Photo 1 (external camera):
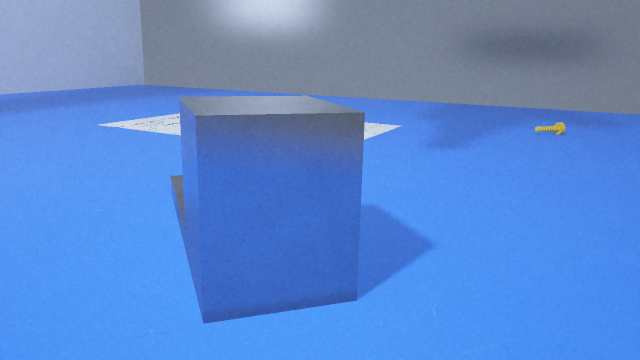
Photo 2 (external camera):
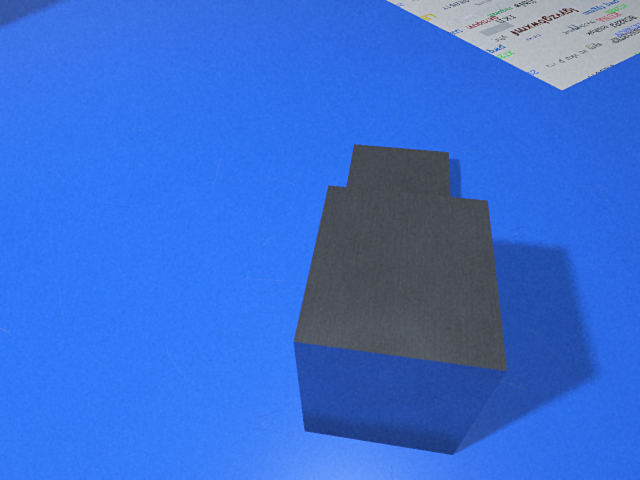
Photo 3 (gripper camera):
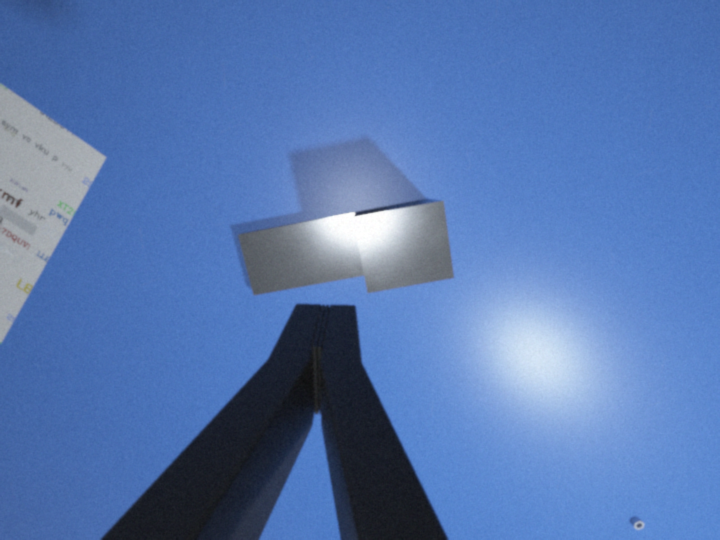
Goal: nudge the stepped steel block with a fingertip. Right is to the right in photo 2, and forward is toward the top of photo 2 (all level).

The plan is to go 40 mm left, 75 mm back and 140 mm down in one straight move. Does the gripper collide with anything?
No.
